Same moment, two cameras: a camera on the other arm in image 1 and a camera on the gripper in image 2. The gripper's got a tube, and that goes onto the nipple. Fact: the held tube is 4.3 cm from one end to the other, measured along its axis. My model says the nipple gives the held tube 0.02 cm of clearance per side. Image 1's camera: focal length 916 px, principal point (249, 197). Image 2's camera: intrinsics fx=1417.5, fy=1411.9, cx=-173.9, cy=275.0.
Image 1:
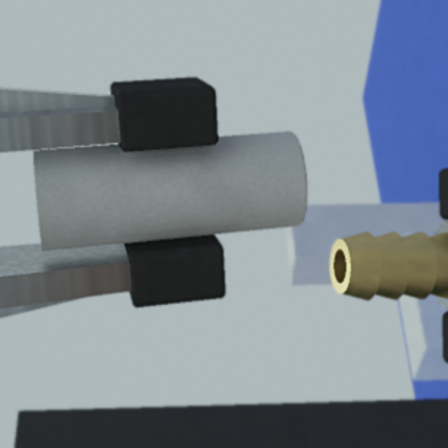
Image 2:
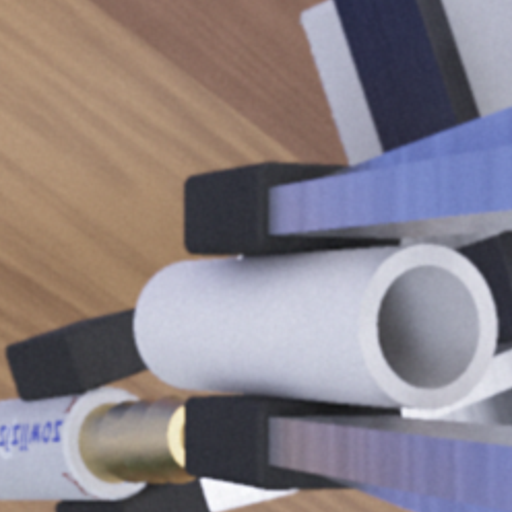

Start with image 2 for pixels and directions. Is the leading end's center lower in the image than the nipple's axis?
no
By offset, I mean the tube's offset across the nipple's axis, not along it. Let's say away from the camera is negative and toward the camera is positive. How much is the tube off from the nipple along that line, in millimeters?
+4.0 mm
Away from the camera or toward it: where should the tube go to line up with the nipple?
Away from it
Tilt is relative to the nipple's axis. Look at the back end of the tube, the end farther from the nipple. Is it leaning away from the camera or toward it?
Toward it
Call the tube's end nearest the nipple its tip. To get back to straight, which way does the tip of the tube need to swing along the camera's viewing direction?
Toward the camera
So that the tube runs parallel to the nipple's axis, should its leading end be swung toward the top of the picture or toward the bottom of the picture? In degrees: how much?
down, 6°
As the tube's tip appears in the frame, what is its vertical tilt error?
Tip tilted up
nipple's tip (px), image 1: (339, 266)
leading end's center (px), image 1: (294, 178)
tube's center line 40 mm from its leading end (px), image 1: (58, 199)
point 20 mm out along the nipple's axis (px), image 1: (227, 267)
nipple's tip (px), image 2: (198, 437)
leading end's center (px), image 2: (190, 325)
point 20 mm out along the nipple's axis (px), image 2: (298, 431)
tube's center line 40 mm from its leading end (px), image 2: (405, 327)
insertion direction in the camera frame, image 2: [-0.36, 0.14, 0.92]
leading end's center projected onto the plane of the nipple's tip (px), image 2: (156, 331)
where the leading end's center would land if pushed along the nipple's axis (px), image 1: (336, 179)
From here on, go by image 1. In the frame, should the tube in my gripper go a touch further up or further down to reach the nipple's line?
down
